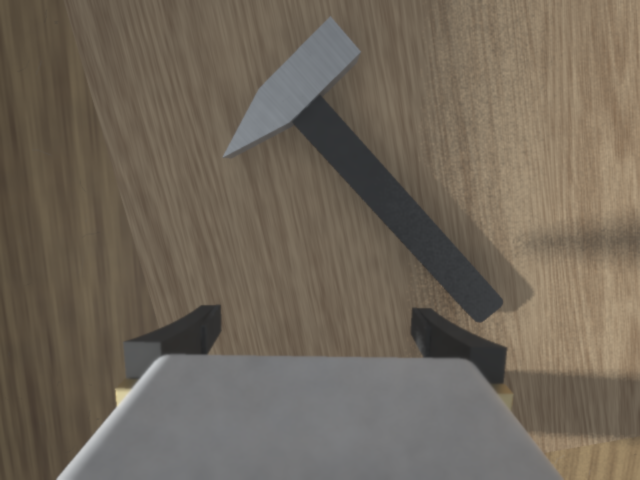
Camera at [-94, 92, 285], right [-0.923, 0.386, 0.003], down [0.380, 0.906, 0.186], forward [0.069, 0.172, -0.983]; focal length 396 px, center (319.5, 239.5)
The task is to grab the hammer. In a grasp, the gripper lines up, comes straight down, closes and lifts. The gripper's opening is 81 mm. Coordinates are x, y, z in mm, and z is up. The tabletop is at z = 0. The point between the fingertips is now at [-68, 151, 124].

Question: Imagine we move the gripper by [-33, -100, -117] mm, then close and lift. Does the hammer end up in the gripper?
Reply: Yes
